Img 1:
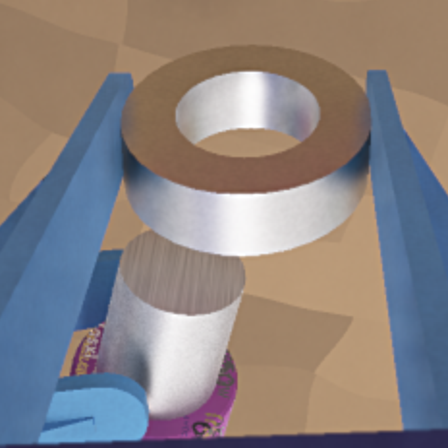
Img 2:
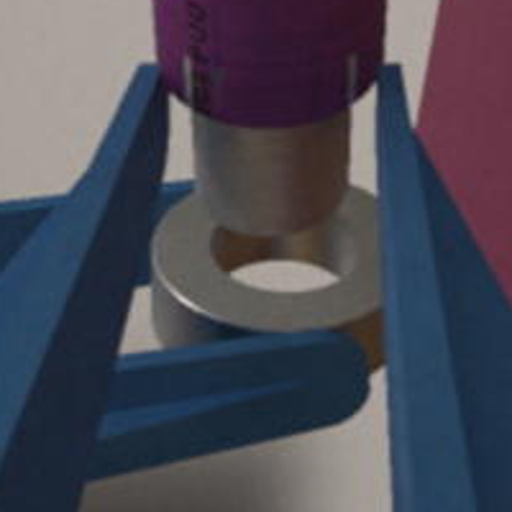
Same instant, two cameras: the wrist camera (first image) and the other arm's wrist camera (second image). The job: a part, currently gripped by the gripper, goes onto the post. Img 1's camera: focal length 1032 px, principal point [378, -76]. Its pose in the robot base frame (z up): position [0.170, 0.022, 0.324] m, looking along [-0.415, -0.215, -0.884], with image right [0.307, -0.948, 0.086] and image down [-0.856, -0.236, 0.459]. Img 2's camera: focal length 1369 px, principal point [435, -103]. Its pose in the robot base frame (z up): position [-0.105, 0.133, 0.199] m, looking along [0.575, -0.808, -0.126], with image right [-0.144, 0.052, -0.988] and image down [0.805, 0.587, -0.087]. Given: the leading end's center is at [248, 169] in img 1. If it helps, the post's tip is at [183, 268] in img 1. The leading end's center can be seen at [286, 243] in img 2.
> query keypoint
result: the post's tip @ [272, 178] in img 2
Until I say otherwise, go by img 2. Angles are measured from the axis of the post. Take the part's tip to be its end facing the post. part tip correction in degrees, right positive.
-3
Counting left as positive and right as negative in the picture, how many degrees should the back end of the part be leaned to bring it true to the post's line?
-3°
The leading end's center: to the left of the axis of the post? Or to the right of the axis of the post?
right
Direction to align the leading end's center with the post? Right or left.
left
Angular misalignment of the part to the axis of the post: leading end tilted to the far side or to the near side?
far side
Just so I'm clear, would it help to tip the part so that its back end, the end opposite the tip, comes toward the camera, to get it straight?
No
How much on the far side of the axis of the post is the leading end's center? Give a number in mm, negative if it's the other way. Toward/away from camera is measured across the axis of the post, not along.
6.2
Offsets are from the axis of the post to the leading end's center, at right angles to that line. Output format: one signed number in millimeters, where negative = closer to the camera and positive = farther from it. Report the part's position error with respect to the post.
6.2
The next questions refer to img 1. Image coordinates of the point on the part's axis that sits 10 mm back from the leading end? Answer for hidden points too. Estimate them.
[248, 119]
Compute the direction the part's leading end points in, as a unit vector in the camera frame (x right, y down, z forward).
[-0.06, 0.90, 0.43]
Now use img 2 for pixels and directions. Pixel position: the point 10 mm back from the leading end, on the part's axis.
[282, 298]
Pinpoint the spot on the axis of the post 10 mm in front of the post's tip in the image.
[272, 228]
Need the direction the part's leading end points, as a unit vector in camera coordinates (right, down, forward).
[0.10, -0.93, -0.36]
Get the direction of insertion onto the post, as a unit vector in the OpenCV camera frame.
[0.06, -0.83, -0.56]
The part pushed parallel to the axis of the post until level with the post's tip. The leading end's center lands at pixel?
[286, 145]
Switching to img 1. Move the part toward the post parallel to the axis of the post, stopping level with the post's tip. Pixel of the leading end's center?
[220, 266]
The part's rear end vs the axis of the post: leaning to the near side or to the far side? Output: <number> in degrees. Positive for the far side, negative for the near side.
-5
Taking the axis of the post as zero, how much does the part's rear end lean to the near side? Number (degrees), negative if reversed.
5
